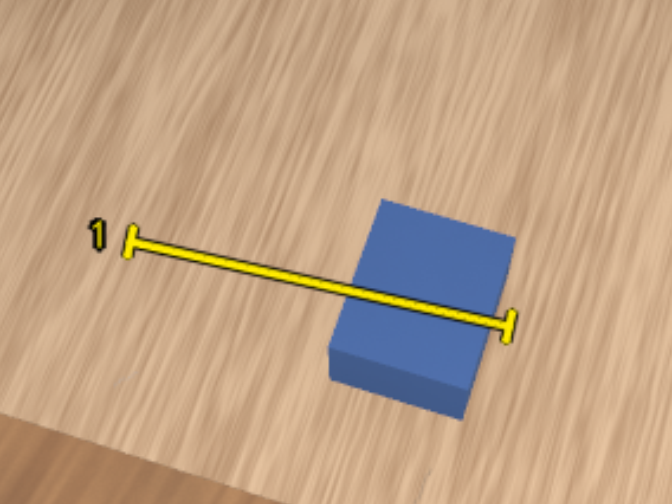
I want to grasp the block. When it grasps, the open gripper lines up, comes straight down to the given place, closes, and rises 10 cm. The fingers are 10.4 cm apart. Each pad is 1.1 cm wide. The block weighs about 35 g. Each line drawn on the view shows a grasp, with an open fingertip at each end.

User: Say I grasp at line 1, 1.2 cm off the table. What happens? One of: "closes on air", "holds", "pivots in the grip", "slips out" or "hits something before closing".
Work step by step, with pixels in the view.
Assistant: Open fingertips: [130, 241] and [509, 326]
Way in: clear.
The fingers overlap it by 1.2 cm from their tips.
Width at the pads: 3.6 cm
Once gripped, the pads press on it head-on.
Weight: about 35 g
Center of mass: [421, 309], 0.1 cm horizontally from the middle of where it's gripped
The pads can hold that.
Answer: holds
